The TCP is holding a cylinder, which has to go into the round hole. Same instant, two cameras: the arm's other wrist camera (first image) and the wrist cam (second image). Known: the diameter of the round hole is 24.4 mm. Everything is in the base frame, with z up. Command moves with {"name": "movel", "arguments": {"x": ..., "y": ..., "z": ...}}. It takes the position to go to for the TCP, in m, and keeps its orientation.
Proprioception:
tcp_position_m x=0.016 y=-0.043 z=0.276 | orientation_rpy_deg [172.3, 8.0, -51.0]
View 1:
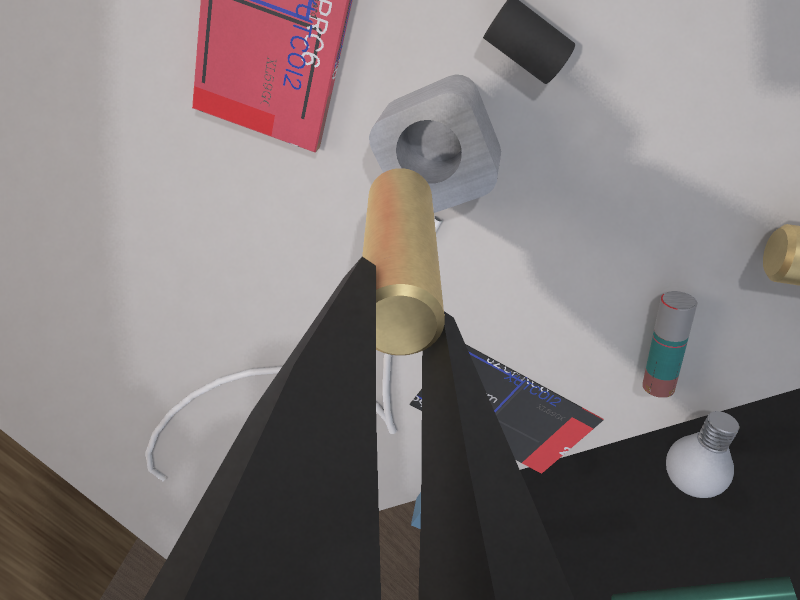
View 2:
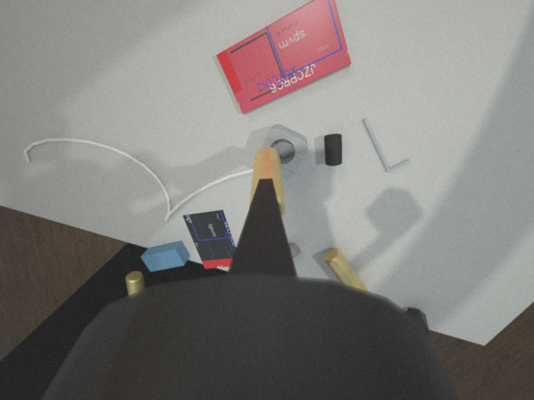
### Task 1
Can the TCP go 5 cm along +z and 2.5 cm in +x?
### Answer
{"name": "movel", "arguments": {"x": 0.041, "y": -0.043, "z": 0.326}}
